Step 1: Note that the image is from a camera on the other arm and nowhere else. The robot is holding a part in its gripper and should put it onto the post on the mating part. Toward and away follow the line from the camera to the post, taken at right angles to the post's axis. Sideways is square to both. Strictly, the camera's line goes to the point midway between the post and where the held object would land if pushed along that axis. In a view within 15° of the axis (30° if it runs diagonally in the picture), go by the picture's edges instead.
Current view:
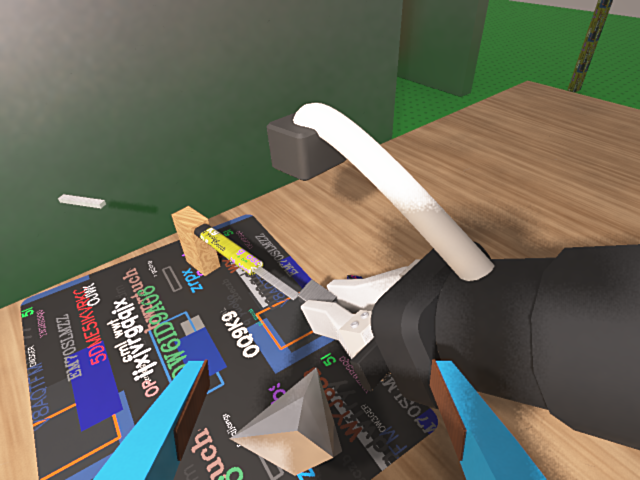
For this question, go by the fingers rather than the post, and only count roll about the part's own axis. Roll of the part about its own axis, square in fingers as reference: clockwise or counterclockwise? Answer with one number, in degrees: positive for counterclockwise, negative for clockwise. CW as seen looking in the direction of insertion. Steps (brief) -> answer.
Across its leading end, its midline runs from [298, 298] to [312, 282]
Square in the fingers, that would run from [297, 296] to [312, 283]
So it's rolled about 15° counterclockwise
So: 15
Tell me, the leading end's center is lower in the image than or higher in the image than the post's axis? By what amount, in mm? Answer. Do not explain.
Higher, 7.4 mm
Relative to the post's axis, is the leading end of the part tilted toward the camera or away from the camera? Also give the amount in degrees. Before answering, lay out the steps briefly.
If it were straight, the part would be seen about 59° from end-on
It's seen about 67° from end-on
Its back end leans 67 - 59 = 8° away from the camera, so its leading end points toward the camera
So: Toward, 8°
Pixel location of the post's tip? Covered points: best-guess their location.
[296, 297]
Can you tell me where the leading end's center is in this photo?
[305, 290]
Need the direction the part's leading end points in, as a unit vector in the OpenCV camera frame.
[-0.76, -0.49, 0.42]
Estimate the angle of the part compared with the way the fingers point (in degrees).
40°
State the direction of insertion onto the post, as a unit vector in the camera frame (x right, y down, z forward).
[-0.73, -0.42, 0.55]
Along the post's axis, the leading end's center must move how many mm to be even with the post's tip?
1.0 mm
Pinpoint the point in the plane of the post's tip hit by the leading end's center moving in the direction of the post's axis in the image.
[304, 289]
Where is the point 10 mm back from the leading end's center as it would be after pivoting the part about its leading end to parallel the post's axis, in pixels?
[315, 297]
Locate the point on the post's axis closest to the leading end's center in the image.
[297, 298]
